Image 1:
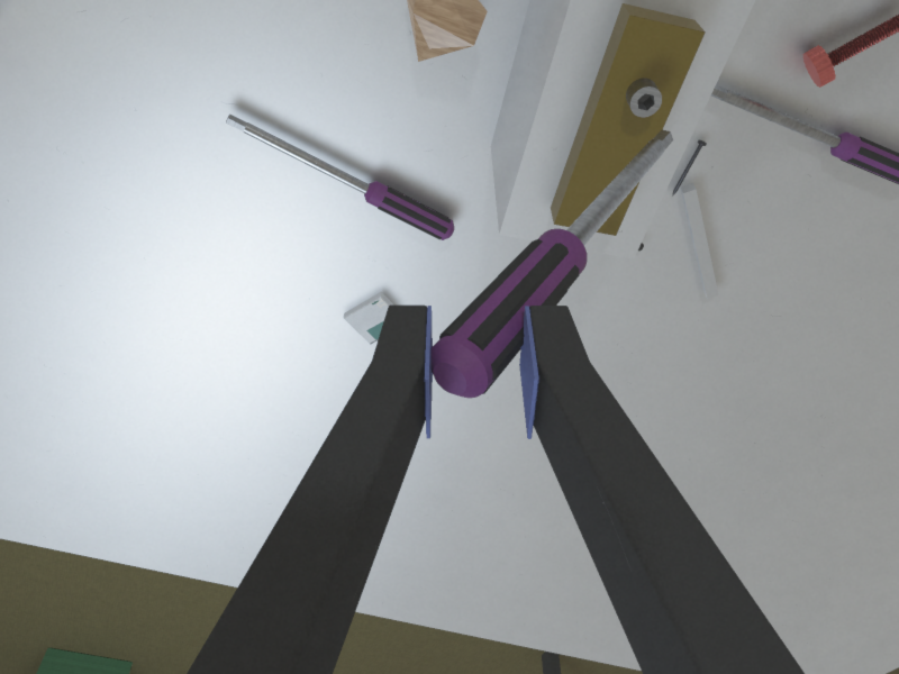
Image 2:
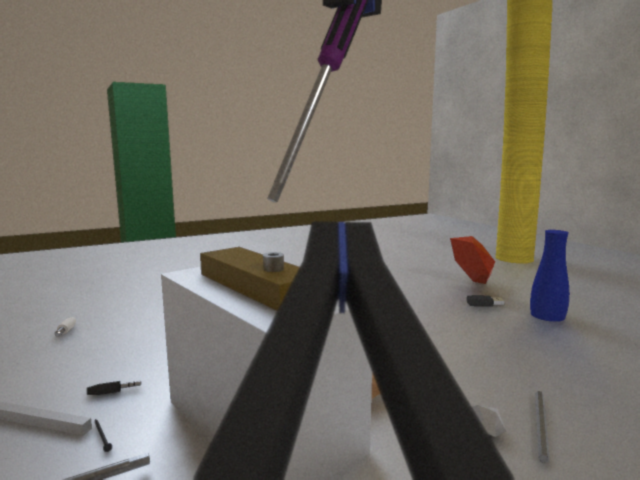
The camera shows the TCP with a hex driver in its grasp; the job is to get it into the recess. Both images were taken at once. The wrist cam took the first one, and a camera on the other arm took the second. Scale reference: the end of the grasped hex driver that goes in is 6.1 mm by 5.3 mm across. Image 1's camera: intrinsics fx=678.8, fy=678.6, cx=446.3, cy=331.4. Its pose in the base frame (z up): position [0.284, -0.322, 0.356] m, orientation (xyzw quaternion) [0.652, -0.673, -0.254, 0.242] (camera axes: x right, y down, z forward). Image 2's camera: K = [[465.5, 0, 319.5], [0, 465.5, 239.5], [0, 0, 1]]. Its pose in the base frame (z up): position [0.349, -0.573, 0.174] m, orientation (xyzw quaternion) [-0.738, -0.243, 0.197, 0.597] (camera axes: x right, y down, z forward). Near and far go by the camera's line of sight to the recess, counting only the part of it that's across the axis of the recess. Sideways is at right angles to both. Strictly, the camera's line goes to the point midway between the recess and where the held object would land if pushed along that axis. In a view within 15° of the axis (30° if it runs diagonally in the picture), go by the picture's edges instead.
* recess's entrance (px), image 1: x=646, y=102
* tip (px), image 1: x=664, y=137
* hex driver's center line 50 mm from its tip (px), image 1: x=612, y=196
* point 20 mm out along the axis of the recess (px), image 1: x=658, y=125
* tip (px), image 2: x=272, y=200
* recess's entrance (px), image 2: x=273, y=254
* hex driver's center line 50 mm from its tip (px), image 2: x=305, y=118
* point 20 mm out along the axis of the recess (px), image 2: x=272, y=218
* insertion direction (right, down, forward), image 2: [0.00, 0.98, 0.21]
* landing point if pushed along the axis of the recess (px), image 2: x=273, y=254
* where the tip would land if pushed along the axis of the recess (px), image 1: x=645, y=102

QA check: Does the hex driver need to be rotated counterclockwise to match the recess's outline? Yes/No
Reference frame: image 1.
No

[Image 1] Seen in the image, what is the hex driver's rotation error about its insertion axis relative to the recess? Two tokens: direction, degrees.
anticlockwise 12

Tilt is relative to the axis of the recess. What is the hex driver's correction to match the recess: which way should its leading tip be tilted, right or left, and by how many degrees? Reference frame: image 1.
Left, 23 degrees

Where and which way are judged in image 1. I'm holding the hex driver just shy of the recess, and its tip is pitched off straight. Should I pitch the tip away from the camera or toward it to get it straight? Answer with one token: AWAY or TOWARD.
TOWARD

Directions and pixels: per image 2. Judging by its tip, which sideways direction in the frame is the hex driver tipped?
Left

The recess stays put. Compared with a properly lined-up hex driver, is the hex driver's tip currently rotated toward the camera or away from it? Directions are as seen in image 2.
The tip is rotated 21° toward the camera.

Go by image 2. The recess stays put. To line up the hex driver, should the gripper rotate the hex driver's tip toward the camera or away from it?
Rotate the tip 21° away from the camera.
